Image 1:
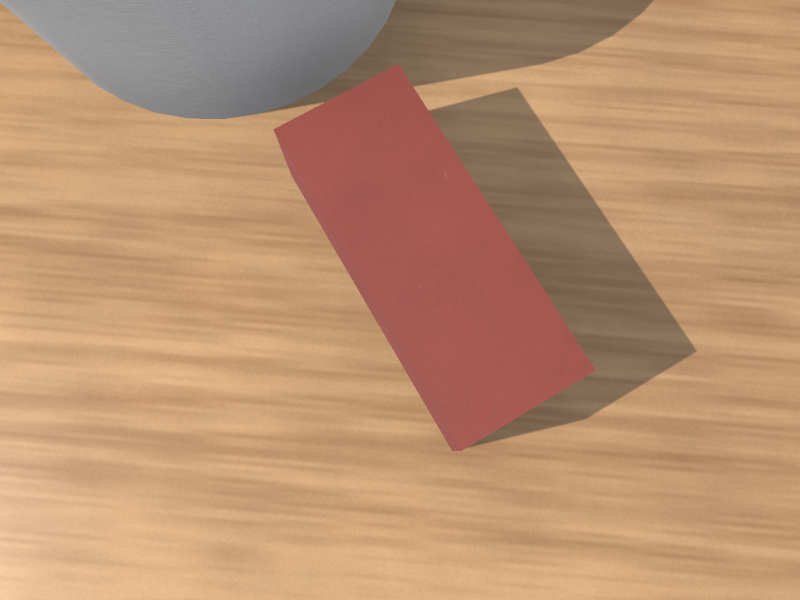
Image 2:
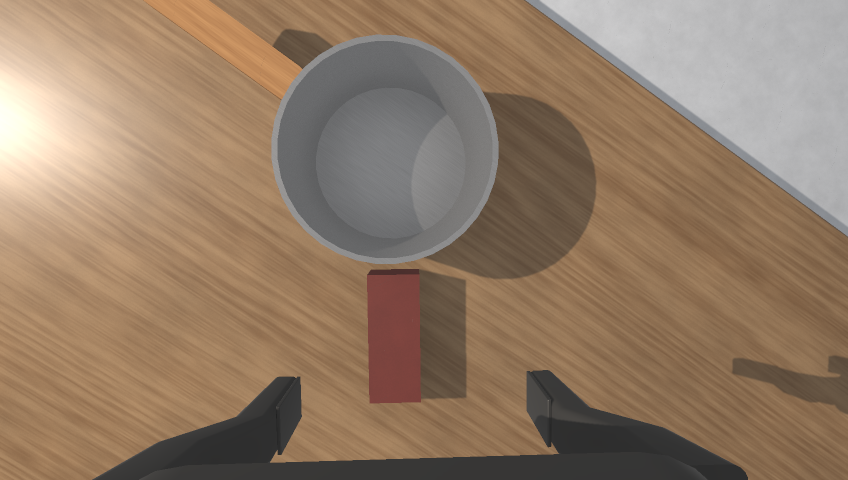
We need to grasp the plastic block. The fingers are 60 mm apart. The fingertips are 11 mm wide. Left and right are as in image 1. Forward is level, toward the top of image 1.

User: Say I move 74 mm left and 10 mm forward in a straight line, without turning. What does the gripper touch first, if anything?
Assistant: Nothing
